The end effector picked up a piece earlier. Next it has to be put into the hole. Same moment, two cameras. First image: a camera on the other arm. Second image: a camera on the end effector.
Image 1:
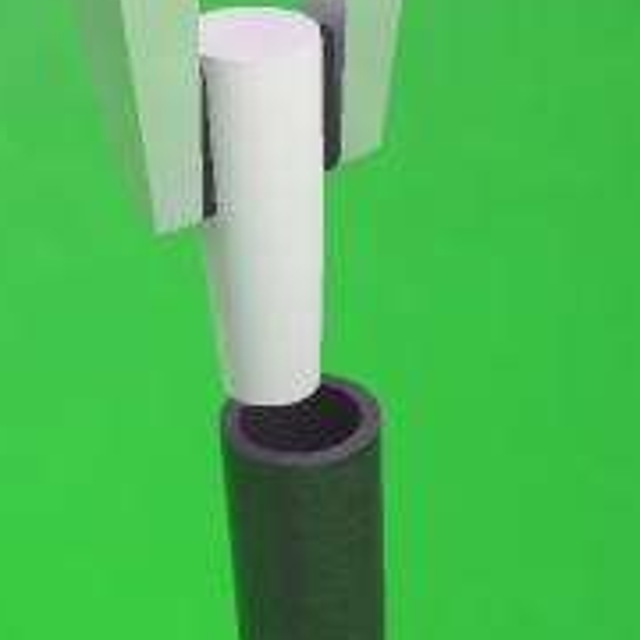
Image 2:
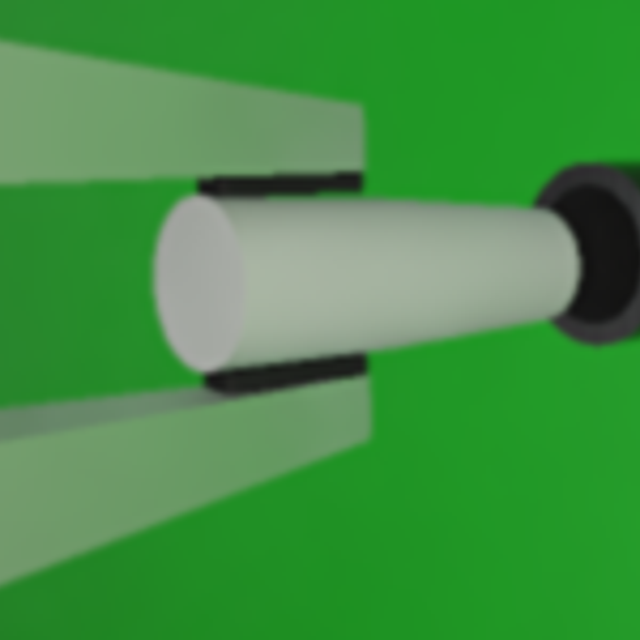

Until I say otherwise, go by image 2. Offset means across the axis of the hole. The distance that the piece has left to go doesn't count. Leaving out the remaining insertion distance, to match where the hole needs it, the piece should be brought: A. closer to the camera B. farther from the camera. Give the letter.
A

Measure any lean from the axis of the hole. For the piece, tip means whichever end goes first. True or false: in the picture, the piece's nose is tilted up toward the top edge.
False

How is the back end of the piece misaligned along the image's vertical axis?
Tilted up
